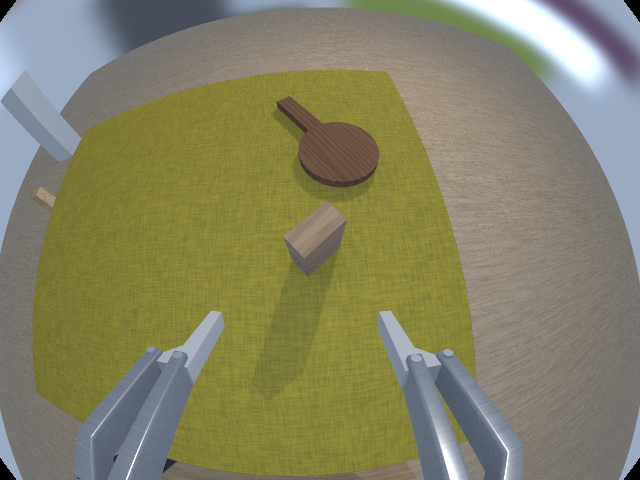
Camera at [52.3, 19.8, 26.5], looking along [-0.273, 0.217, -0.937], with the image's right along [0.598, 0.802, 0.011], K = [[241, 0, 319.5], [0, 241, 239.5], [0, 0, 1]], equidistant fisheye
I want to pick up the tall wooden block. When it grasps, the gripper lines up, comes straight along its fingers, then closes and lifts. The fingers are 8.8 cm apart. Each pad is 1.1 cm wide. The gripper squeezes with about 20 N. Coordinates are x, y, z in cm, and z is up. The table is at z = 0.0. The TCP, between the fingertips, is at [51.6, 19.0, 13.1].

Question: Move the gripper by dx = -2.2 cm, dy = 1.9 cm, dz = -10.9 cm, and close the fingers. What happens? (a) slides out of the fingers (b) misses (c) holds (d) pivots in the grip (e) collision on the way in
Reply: b

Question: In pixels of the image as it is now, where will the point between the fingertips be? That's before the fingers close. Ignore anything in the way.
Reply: [309, 295]

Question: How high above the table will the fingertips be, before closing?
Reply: 2.2 cm

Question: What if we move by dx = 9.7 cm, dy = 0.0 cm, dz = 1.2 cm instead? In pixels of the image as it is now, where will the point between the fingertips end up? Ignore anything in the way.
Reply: [406, 451]

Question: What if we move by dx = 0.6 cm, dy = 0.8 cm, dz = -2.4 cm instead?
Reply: [317, 323]

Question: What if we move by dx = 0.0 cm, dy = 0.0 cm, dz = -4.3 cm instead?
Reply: [303, 323]

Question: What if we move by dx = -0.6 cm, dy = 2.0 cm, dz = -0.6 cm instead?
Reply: [320, 294]
